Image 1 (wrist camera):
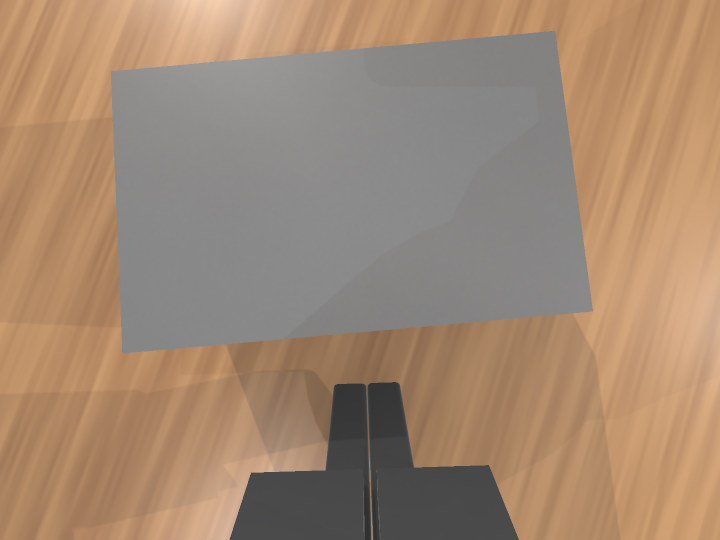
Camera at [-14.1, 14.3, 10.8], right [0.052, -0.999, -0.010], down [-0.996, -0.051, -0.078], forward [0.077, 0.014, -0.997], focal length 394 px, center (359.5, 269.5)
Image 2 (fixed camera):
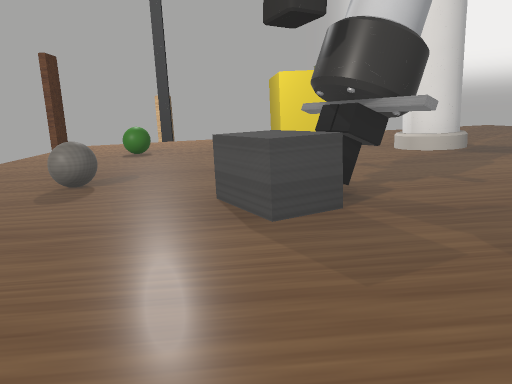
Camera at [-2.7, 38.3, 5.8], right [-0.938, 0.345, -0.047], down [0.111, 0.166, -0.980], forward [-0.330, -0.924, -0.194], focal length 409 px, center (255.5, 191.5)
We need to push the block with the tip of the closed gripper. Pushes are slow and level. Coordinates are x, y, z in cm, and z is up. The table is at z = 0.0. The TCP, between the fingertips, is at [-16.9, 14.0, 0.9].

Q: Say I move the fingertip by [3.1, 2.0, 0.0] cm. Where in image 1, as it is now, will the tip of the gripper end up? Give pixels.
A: [296, 285]

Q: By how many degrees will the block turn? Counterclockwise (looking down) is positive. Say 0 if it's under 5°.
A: -19
